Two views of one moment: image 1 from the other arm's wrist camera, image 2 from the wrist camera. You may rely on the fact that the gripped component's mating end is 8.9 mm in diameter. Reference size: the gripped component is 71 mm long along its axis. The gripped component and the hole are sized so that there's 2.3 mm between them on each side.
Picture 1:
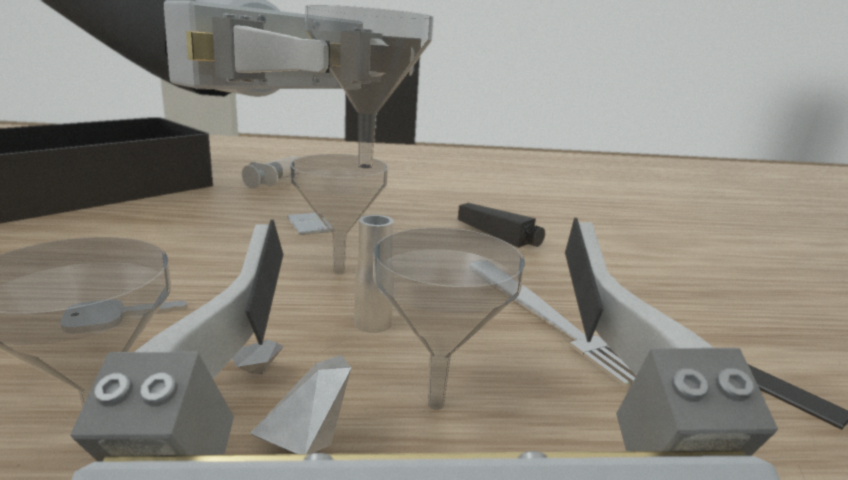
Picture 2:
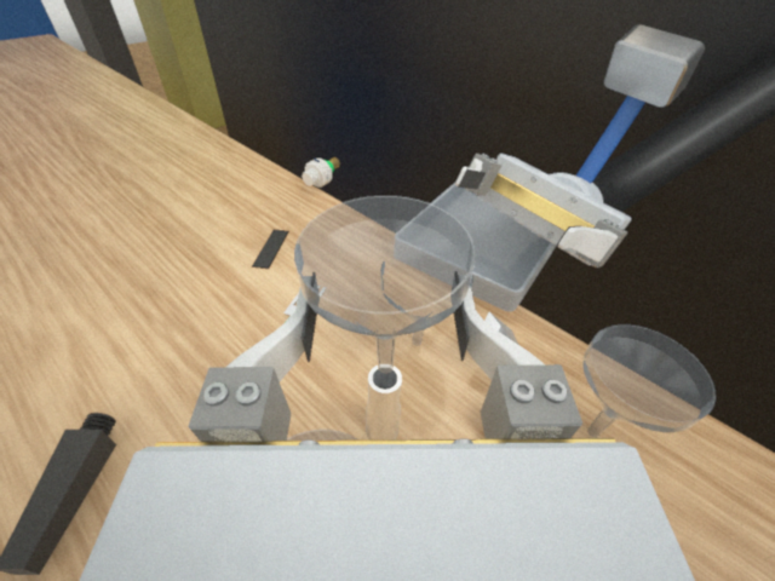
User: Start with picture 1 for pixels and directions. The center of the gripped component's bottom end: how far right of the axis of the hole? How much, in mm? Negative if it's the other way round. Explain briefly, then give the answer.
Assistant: Lower end at (365, 166), hole at (376, 220)
Gap along the axis ≈ 25.2 mm
Pushed straight in, it lands at (364, 214)
Its miss has a component of 12.5 px left
Scale that way ≈ 1.98 px/mm
Offset = 12.5 / 1.98 = 6.3 mm
Final answer: -6.3

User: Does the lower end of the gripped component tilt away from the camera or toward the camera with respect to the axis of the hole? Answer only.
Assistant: Toward

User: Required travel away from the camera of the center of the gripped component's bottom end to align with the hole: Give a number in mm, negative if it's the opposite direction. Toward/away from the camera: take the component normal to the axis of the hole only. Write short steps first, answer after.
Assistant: Picture 1: lower end at (365, 166), hole at (376, 220)
Picture 2: lower end at (385, 366), hole at (385, 378)
Let g be the gap along the axis, d the offset away from picture 1's camera, and s the offset to the right in picture 1
s ≈ -6.3 mm
In picture 1 it looks 26.3 mm out along the axis: 0.94 g + 0.33 d = 26.3
In picture 2 it looks 5.1 mm out along the axis: 0.54 g - 0.65 d + 0.54 s = 5.1
Solving: g = 25.2 mm, d = 7.9 mm
Final answer: -7.9

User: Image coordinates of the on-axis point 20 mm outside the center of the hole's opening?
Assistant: (377, 181)

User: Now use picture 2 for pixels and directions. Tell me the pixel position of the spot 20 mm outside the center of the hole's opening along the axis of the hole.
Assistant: (386, 355)

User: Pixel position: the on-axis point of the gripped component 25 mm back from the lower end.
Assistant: (385, 332)

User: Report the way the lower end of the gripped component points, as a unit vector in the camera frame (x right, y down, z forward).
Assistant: [0.00, 0.69, 0.72]

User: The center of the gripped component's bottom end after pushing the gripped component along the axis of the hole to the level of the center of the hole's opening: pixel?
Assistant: (384, 395)

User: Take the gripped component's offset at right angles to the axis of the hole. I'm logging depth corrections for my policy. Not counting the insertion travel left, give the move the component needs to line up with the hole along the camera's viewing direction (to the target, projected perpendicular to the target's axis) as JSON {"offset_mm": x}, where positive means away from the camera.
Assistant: {"offset_mm": 10.0}
